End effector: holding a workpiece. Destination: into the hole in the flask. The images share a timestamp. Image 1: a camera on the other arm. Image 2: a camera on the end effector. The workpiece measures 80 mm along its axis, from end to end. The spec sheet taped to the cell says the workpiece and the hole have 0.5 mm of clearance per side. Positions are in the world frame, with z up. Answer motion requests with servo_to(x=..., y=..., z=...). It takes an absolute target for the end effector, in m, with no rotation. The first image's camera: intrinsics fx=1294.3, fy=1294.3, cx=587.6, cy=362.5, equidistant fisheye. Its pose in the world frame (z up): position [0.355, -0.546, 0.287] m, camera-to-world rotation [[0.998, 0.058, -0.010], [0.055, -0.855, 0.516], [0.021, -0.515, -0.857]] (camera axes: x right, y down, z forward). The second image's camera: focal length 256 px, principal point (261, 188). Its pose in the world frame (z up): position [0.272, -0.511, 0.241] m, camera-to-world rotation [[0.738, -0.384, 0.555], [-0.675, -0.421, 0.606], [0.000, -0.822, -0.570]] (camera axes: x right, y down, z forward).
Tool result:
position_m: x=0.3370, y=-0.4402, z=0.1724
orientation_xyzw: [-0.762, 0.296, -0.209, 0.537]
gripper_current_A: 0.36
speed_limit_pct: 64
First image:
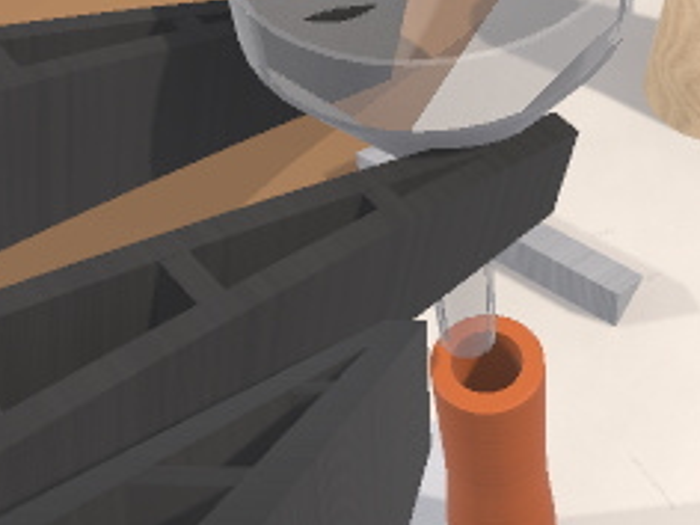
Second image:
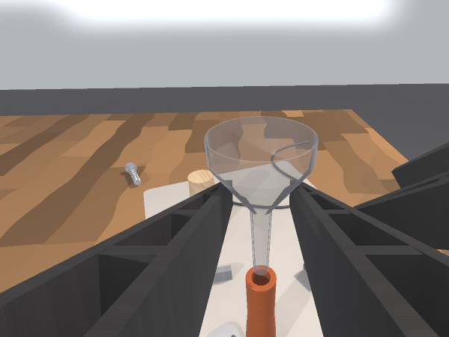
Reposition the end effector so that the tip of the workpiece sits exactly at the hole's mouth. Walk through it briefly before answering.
Now at x=0.3370, y=-0.4402, z=0.1724
Move by x=0.0021, y=0.0023, z=-0.0116
x: 0.3370 + 0.0021 = 0.3391
y: -0.4402 + 0.0023 = -0.4379
z: 0.1724 - 0.0116 = 0.1608
So: servo_to(x=0.3391, y=-0.4379, z=0.1608)

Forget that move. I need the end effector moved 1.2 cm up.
servo_to(x=0.3370, y=-0.4402, z=0.1844)
